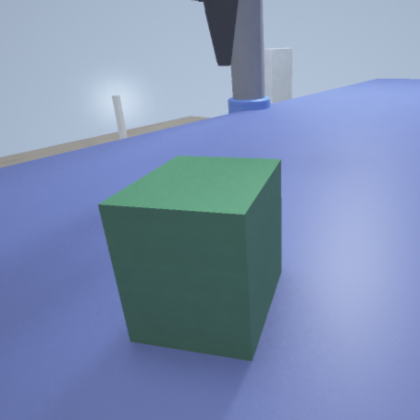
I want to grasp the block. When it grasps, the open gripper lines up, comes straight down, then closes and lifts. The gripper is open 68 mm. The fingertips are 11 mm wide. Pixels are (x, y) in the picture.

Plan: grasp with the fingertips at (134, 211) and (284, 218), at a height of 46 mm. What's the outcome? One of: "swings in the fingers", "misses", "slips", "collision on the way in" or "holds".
holds
